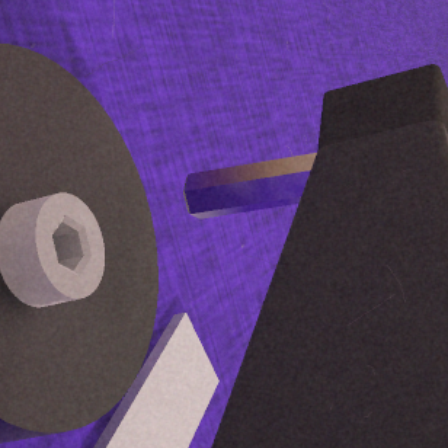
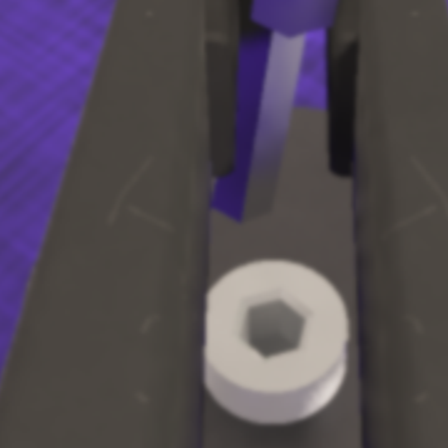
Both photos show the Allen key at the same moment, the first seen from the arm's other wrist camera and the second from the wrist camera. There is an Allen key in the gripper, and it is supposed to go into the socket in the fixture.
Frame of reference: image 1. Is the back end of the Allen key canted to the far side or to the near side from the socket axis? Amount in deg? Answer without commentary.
far side, 6 degrees
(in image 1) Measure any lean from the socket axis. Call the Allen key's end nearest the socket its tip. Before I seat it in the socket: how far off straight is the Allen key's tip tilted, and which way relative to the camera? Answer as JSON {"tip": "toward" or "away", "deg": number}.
{"tip": "toward", "deg": 6}
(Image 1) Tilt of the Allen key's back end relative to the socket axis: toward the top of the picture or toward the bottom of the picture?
down
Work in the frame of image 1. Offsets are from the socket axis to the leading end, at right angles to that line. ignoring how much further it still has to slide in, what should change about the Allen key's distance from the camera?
make it farther
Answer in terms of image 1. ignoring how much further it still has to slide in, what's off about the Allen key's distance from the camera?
it's too close
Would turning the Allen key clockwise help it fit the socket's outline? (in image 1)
Yes.
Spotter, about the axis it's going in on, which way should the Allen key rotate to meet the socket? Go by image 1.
Clockwise
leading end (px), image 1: (191, 197)
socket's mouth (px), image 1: (72, 245)
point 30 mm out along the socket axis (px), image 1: (240, 205)
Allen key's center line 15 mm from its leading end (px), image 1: (285, 181)
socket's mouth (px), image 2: (272, 324)
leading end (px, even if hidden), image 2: (241, 198)
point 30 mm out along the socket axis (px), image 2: (271, 165)
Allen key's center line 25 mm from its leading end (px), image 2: (268, 32)
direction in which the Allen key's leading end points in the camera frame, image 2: [-0.12, 0.73, 0.67]
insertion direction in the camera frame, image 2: [0.00, 0.72, 0.69]
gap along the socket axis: 23 mm
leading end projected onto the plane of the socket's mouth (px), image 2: (245, 316)
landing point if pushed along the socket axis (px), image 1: (62, 228)
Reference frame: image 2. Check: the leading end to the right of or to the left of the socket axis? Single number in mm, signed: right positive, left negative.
-3
